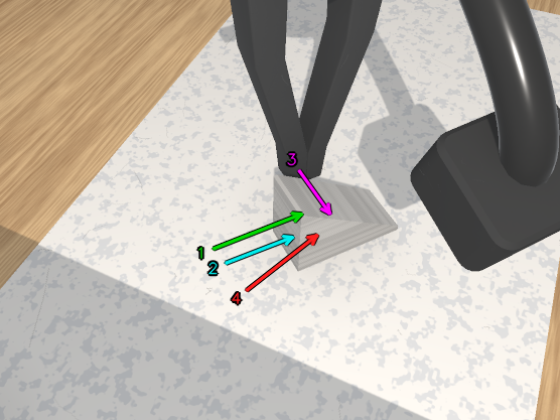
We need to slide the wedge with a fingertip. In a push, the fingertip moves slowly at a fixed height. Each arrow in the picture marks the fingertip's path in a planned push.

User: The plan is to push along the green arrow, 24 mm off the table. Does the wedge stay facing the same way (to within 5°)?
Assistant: Yes.

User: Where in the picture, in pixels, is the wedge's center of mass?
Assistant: [322, 218]
